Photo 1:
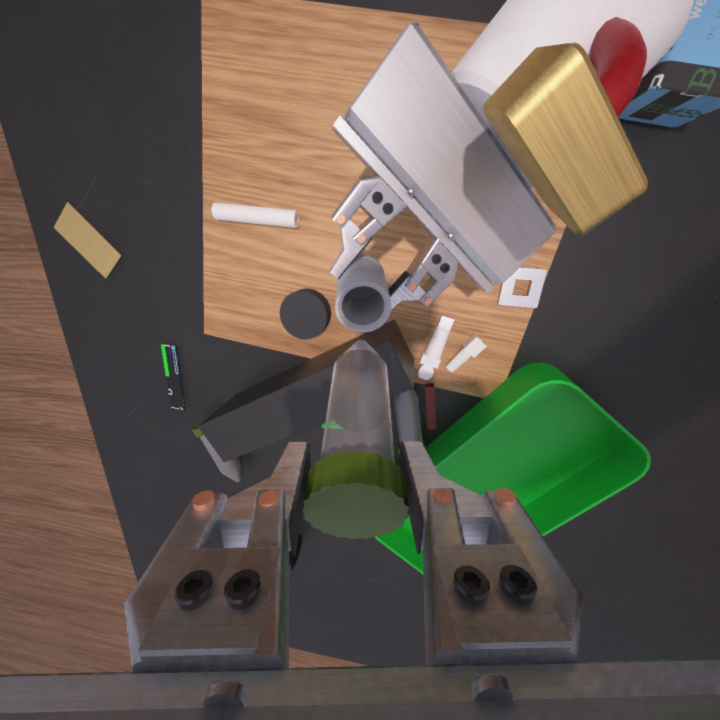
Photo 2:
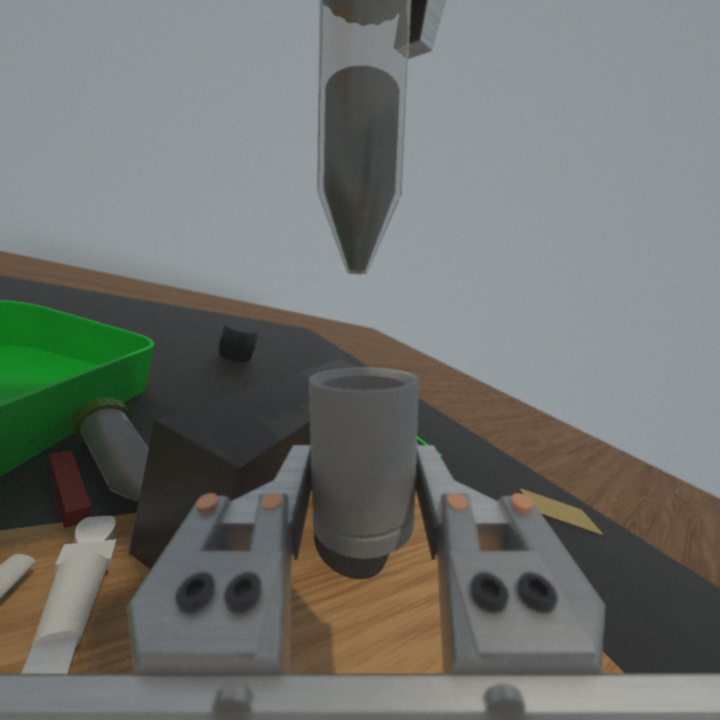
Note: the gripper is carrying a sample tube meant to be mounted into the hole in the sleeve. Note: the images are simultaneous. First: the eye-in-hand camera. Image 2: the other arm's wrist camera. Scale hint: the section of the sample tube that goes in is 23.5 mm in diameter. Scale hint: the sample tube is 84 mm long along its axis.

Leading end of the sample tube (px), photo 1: [361, 344]
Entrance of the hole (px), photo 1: [363, 308]
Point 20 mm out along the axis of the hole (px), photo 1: [364, 326]
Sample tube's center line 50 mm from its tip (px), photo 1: [358, 420]
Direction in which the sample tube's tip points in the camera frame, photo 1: [0.02, -0.59, 0.81]
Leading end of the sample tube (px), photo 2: [357, 272]
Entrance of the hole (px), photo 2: [363, 377]
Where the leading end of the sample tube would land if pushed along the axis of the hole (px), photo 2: [357, 374]
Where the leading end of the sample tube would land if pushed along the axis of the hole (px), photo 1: [360, 315]
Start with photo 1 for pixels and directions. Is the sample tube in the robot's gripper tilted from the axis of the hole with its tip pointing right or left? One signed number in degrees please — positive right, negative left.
2
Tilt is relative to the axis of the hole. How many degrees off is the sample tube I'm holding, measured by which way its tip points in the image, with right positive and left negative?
2°
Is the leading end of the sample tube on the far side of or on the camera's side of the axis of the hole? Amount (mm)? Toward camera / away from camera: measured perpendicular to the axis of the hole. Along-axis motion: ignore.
Far side, 4.7 mm
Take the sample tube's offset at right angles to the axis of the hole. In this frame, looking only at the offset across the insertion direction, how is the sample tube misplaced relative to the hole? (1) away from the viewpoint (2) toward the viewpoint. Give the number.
1
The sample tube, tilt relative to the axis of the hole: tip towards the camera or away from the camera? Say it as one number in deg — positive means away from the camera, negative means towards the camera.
0
